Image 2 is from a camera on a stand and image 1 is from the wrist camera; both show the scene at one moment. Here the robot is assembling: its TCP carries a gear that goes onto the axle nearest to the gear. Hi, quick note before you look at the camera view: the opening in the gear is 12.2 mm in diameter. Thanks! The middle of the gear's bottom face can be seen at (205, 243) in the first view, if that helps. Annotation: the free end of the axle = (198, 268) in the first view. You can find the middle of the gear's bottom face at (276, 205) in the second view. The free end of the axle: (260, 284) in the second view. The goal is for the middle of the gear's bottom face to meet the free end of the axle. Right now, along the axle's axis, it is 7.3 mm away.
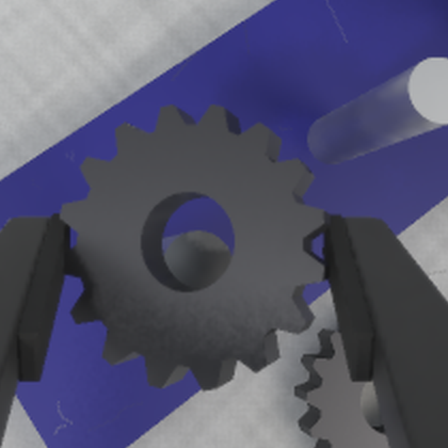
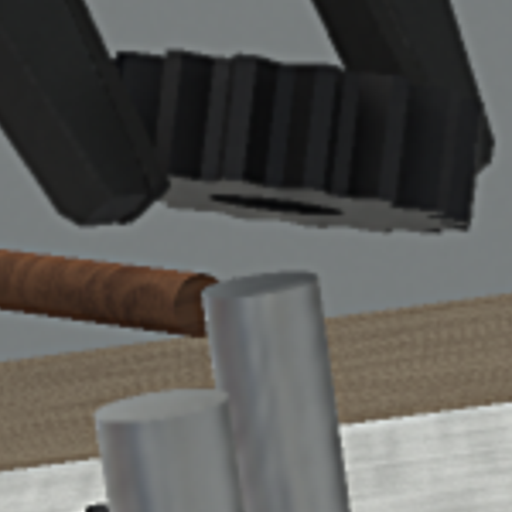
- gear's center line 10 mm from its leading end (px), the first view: (188, 241)
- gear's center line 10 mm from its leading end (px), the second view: (289, 93)
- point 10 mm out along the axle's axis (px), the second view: (244, 175)
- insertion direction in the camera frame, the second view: [0.12, 0.97, 0.19]
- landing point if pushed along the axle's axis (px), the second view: (287, 285)
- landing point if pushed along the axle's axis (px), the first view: (197, 244)
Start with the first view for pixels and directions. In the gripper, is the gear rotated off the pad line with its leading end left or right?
right
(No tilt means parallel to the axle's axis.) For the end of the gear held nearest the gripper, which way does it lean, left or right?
left
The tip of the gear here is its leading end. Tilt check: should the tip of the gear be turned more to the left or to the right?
left
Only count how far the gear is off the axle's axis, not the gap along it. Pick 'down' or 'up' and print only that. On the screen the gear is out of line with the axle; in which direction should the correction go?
down
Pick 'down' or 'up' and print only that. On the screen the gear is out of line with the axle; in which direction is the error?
up
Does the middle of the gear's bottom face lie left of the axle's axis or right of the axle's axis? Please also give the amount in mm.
0.0 mm
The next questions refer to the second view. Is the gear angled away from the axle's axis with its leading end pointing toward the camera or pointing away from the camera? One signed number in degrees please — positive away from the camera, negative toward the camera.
-14.9
